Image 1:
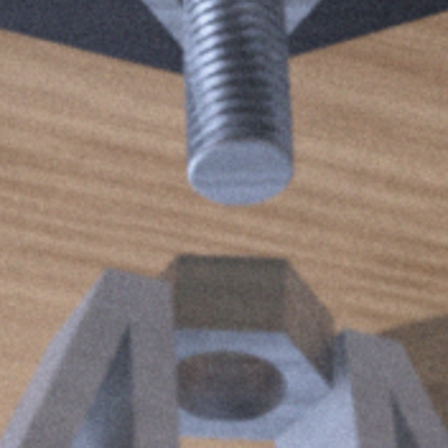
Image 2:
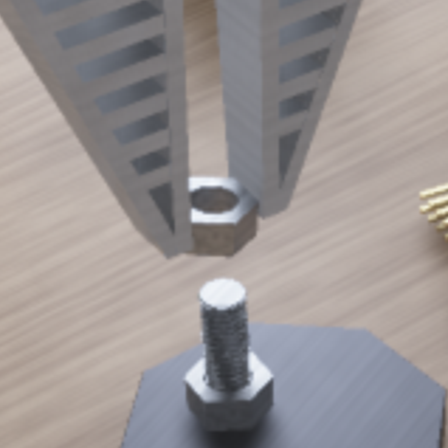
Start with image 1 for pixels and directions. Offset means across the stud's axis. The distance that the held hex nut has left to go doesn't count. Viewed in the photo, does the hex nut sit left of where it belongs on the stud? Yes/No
Yes
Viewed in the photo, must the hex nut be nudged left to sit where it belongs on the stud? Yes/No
No
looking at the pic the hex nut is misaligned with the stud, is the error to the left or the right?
to the left
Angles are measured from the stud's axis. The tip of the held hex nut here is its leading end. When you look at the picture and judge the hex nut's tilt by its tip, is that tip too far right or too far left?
The tip is too far right.
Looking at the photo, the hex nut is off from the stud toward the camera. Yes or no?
No
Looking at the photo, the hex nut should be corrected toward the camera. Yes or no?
Yes
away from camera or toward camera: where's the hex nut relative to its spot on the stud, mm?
away from camera, 2 mm
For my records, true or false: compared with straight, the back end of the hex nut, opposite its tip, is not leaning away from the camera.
True
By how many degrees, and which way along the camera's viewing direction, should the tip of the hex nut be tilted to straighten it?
4° toward the camera
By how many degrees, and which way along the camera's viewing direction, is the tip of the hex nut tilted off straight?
4° away from the camera
